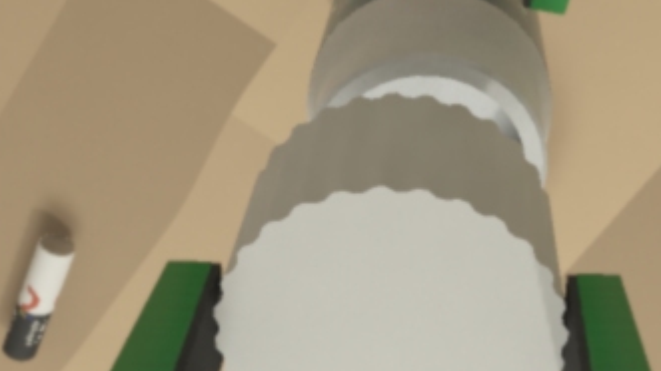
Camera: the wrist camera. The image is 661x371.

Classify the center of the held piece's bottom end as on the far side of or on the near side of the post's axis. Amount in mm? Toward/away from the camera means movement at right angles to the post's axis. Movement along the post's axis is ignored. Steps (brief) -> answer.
Leading end at (401, 229), post at (426, 167)
Gap along the axis ≈ 24.4 mm
Pushed straight on, it lands at (407, 162)
Its miss has a component of 3.0 px to the near side
Scale that way ≈ 4.46 px/mm
Offset = 3.0 / 4.46 = 0.7 mm
Final answer: near side, 0.7 mm
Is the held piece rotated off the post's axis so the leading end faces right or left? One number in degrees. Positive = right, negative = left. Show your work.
Leading end at (401, 229)
30 mm back along its center line: (391, 334)
If it were straight, that would be at (391, 334)
The difference has a component of 0.5 px right
At about 6.6 px/mm, that's 0.5 / 6.6 = 0.1 mm
Its back end leans asin(0.1 / 30) = 0° that way
Final answer: 0
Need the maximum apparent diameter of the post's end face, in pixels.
233 px
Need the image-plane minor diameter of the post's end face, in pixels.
203 px
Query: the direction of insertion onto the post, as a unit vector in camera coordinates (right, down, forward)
[0.01, -0.48, 0.88]
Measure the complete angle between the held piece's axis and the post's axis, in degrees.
0°
